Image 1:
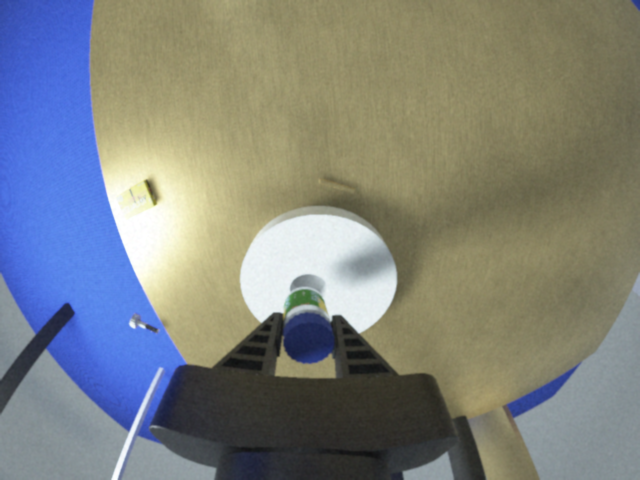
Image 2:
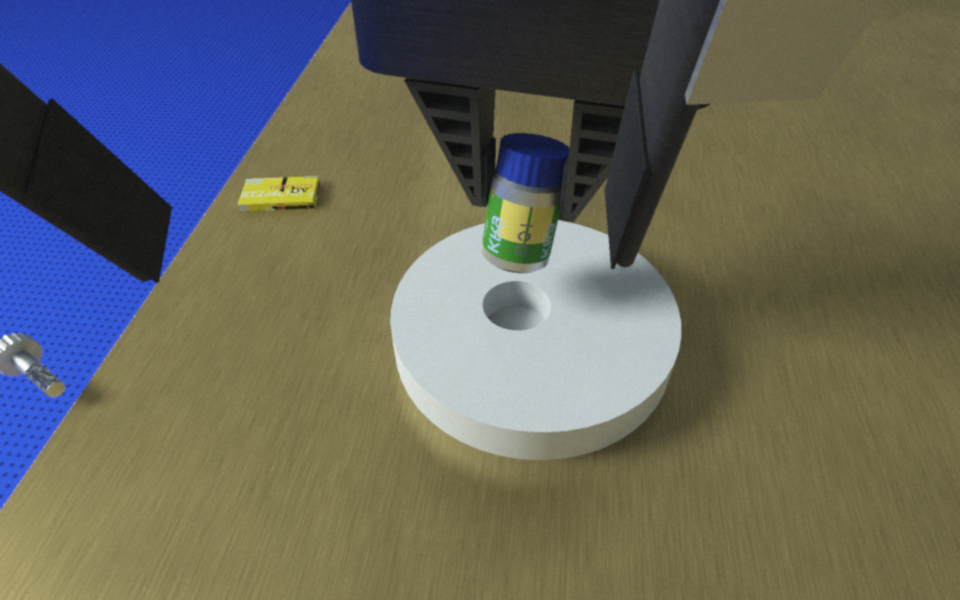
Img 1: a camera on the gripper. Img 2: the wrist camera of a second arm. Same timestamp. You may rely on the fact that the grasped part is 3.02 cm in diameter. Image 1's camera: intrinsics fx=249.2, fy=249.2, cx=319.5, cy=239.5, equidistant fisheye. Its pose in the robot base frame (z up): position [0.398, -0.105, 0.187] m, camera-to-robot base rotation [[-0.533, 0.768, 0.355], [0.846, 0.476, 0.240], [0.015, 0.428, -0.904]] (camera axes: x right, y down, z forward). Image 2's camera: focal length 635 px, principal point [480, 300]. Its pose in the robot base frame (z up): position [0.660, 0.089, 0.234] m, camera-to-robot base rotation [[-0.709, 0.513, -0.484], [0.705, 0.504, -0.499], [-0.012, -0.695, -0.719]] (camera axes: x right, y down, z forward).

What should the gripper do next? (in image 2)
Tilt the grasped part's back end 8 deg to the left and 14 deg toward the viewer, pivoting on its leading end. Move the grasped part 0.0018 m to the right and 0.0049 m toward the viewer. Then guide it straight in.
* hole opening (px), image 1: [308, 290]
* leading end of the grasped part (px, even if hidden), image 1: [304, 304]
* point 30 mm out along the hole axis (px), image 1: [307, 314]
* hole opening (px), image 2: [516, 304]
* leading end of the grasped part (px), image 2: [514, 258]
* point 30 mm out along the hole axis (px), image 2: [518, 256]
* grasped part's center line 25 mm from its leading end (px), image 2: [524, 206]
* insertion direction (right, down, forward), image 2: [0.01, 0.70, 0.72]
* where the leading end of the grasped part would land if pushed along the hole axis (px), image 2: [512, 297]
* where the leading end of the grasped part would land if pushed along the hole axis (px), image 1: [305, 285]
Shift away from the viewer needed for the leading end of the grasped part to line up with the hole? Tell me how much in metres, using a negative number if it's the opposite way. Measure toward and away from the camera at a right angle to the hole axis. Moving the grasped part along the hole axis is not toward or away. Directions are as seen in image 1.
+0.0044
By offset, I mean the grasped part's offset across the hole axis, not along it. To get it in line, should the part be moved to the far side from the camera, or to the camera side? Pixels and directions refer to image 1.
To the far side from the camera, 4.4 mm.
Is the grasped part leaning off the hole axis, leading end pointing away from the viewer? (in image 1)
yes
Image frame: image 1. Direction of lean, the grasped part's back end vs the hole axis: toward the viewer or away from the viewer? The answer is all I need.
toward
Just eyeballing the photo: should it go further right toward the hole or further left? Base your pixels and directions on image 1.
It should go further right.
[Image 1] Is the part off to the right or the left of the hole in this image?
The left
